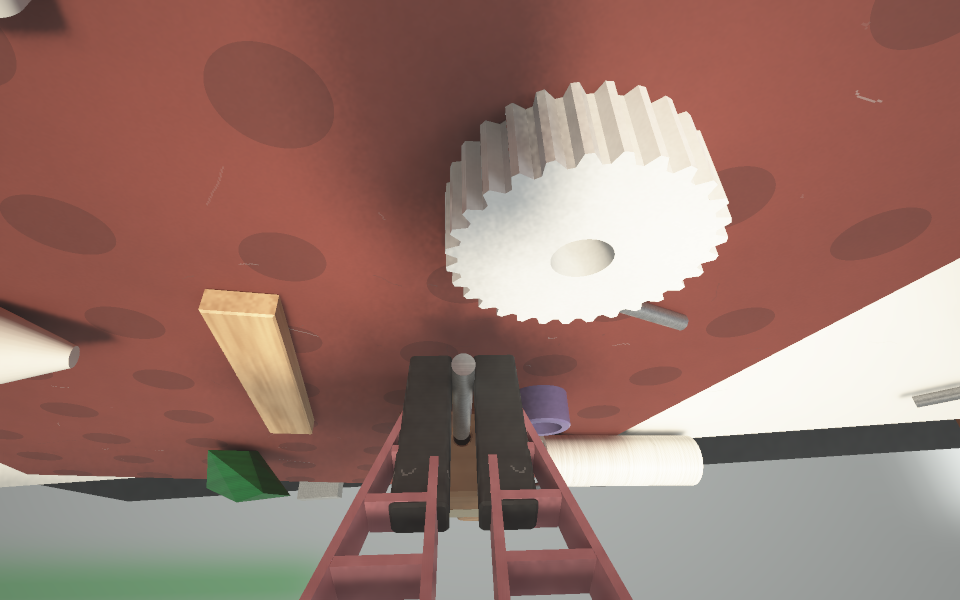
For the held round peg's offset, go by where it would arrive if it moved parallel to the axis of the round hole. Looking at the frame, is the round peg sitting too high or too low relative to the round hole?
Too low

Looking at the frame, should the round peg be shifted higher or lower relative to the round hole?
Higher

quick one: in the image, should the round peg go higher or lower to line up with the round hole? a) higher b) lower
a
